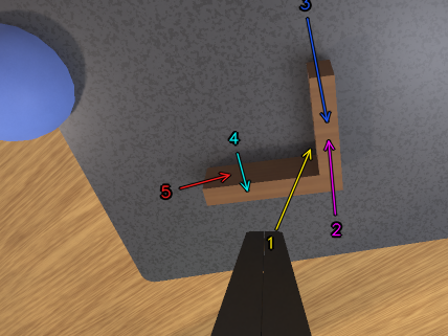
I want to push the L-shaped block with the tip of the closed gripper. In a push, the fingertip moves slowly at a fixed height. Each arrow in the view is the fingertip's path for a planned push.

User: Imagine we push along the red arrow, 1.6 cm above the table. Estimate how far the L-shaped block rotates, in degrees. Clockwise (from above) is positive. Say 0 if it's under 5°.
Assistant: 0
